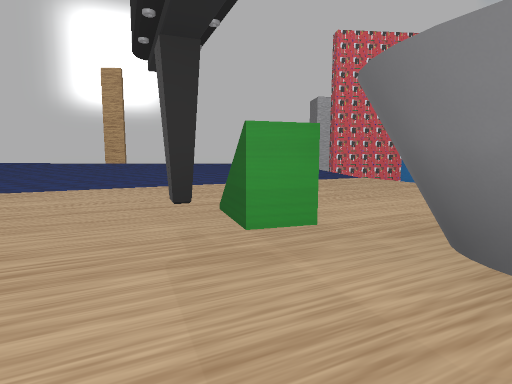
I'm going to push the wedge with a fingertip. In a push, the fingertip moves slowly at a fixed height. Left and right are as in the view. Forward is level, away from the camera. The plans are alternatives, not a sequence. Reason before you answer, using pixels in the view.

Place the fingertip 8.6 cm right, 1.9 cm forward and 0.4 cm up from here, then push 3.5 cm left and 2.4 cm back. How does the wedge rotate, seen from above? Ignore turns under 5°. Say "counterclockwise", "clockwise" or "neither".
Center of mass: (268, 187)
Path: (348, 189) to (286, 195)
Looking along the push, its line passes 2.3 cm left of the center of mass.
Pushing on the left turns it clockwise.
Answer: clockwise

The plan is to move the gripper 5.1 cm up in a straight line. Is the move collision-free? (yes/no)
Path of the gripper's tip: (180, 202) to (177, 93)
Height above the table: 1.2 cm to 6.3 cm
Nothing is in the way.
Answer: yes

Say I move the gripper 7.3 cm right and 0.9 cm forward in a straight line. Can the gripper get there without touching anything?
Path of the gripper's tip: (180, 202) to (327, 200)
Height above the table: 1.2 cm to 1.2 cm
After 2.2 cm, a finger hits the wedge at (244, 125).
Answer: No.

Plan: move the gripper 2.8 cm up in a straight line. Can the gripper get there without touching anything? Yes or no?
Path of the gripper's tip: (180, 202) to (178, 143)
Height above the table: 1.2 cm to 4.0 cm
Nothing is in the way.
Answer: Yes
